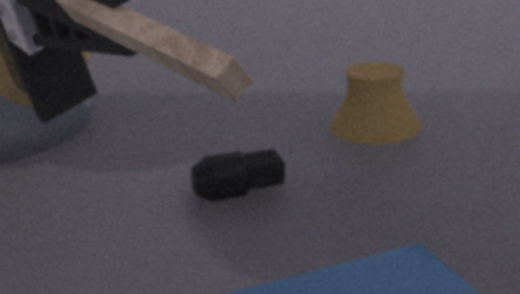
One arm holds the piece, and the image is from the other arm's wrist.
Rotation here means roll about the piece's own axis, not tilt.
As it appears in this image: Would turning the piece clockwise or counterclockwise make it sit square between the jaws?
Clockwise

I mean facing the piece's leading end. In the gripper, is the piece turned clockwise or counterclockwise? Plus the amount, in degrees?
Counterclockwise, 20°
